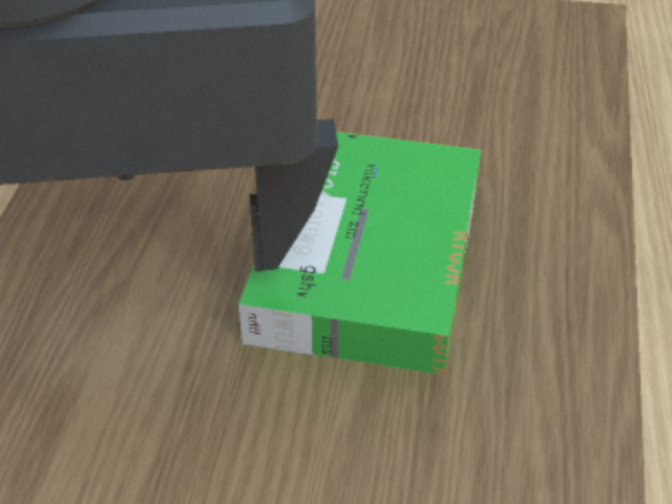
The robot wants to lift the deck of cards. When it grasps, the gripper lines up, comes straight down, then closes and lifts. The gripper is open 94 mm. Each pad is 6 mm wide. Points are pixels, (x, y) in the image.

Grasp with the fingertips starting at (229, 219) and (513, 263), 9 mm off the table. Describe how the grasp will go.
It's held firmly, and lifts cleanly.
